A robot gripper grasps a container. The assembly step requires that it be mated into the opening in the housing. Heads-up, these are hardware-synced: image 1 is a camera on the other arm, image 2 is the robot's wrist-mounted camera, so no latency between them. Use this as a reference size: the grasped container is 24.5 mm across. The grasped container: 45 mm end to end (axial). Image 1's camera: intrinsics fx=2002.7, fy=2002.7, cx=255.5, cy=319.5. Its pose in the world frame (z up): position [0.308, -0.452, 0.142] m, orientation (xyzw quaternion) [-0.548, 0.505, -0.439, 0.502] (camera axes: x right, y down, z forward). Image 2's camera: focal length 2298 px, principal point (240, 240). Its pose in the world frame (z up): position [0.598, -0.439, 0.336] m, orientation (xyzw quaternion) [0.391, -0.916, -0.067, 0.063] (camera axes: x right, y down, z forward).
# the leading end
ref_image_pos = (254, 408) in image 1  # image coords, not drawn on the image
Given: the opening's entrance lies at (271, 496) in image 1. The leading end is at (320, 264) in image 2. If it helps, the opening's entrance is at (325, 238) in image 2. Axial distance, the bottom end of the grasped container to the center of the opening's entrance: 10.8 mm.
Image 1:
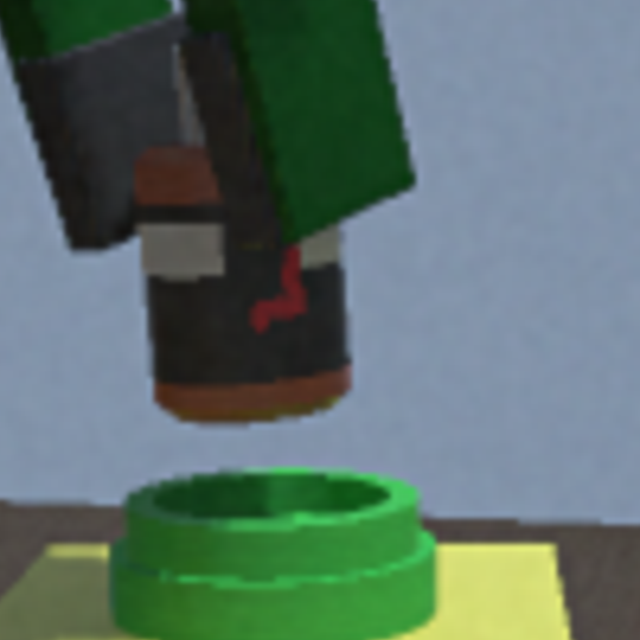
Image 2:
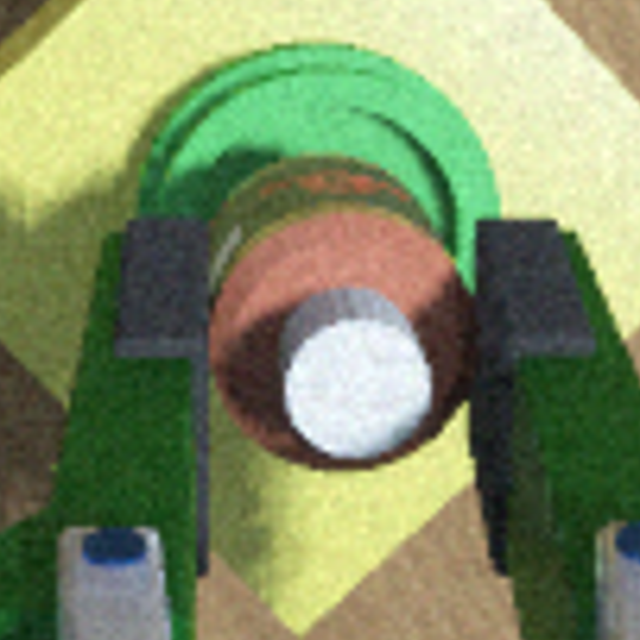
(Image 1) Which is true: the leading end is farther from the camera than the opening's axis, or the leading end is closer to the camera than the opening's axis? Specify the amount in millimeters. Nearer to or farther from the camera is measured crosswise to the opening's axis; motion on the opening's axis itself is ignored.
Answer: 0.6 mm farther
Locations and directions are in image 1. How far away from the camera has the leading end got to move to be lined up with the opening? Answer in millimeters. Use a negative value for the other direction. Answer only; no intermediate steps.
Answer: -0.6
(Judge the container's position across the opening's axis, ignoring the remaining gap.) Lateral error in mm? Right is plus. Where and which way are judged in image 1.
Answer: -1.7 mm
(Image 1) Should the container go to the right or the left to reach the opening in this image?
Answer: The right
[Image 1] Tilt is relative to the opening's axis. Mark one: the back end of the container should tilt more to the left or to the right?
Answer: right
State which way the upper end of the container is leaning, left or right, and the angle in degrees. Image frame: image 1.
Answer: Left, 3 degrees
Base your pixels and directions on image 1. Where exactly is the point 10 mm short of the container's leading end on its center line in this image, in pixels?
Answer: (248, 328)
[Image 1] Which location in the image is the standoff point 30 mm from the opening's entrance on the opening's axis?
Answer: (265, 253)
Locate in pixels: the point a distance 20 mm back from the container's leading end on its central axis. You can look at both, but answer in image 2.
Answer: (335, 313)
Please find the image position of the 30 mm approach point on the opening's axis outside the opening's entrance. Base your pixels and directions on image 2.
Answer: (356, 291)
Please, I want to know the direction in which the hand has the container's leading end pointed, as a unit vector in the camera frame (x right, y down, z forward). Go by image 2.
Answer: [-0.04, -0.22, 0.97]
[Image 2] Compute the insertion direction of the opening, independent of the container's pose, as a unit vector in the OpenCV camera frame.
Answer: [-0.06, -0.17, 0.98]
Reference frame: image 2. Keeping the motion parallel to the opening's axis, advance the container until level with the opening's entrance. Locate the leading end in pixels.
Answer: (310, 246)
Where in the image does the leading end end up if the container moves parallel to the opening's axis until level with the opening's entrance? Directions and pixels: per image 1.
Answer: (257, 495)
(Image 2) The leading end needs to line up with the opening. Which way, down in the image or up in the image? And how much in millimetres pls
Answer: 0.9 mm up
